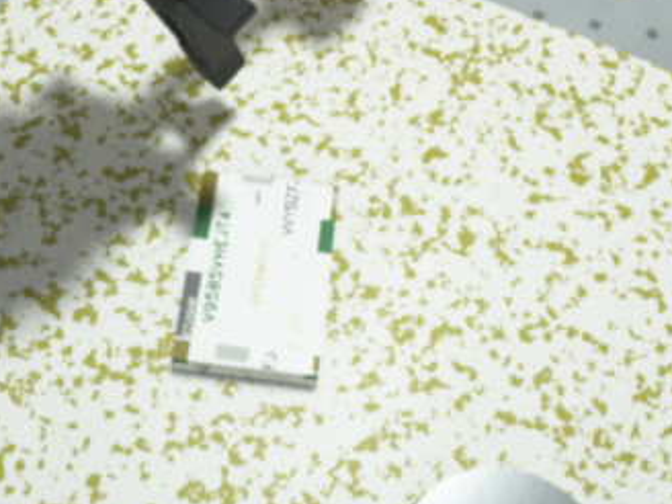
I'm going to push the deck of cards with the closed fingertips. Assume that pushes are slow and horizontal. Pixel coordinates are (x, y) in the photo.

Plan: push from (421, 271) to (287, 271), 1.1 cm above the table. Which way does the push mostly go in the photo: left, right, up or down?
left

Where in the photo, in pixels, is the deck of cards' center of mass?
(258, 275)

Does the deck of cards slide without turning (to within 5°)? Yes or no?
Yes
